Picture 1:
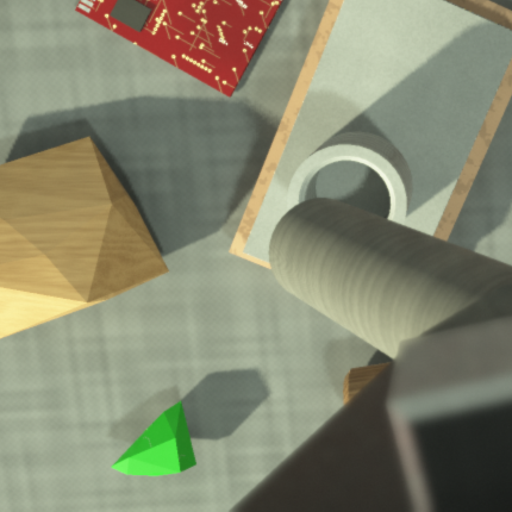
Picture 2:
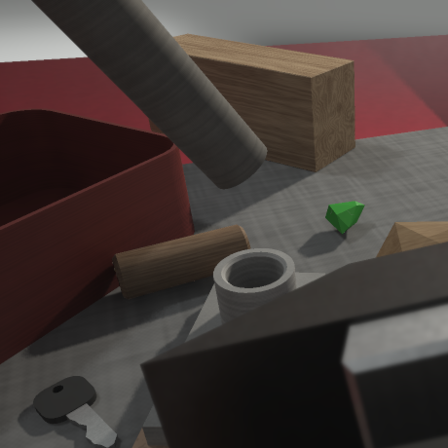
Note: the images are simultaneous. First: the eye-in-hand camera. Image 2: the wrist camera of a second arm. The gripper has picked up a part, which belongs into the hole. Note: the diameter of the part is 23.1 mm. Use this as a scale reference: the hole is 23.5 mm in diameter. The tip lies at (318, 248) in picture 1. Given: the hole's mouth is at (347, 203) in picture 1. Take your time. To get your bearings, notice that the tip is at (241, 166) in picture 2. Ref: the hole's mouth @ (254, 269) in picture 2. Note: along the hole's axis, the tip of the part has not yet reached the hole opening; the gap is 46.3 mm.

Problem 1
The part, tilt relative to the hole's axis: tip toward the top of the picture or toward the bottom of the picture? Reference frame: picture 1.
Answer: Down
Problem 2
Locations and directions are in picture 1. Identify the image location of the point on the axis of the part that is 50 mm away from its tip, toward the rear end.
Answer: (427, 302)
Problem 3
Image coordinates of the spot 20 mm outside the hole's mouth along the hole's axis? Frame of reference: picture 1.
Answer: (336, 220)
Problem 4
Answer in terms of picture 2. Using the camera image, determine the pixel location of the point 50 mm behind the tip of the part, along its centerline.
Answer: (137, 53)
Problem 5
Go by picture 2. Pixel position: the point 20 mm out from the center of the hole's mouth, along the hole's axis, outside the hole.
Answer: (249, 227)
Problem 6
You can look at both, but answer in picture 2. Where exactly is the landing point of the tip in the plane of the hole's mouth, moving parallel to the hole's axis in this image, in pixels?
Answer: (254, 269)
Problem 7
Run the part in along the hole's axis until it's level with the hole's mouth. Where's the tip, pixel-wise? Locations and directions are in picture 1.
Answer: (347, 203)
